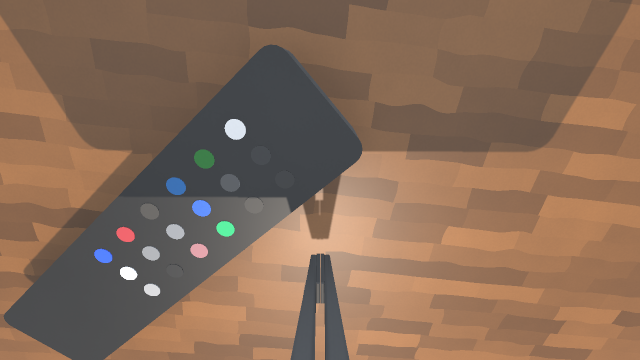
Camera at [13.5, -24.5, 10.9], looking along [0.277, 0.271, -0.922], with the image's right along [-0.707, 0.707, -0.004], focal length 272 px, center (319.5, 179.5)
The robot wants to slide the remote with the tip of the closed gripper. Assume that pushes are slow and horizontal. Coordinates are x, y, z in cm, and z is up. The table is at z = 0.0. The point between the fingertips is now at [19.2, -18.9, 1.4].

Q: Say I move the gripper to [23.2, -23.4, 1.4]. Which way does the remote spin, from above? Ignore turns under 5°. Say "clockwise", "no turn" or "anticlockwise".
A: no turn

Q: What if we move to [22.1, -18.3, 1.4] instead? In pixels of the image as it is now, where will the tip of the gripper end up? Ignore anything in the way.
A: [286, 305]

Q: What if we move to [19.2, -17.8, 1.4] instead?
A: [338, 277]

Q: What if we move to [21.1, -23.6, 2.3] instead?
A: [196, 237]
